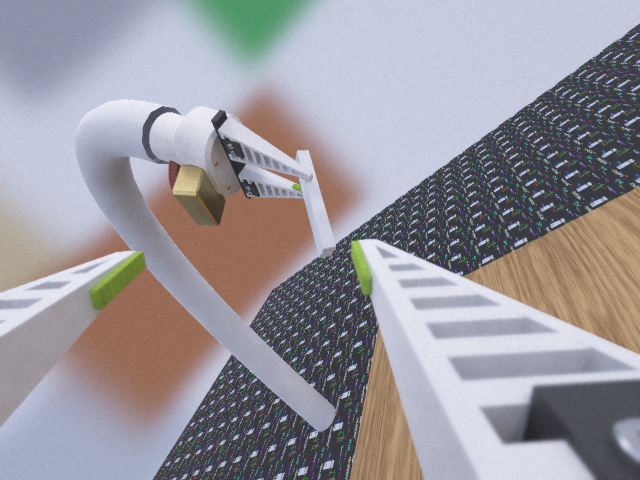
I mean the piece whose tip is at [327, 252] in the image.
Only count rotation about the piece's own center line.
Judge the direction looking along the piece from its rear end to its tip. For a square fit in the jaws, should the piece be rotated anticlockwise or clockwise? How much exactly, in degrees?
15.3° clockwise
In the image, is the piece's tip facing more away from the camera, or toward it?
Toward
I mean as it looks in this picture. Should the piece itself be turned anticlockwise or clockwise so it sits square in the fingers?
Anticlockwise
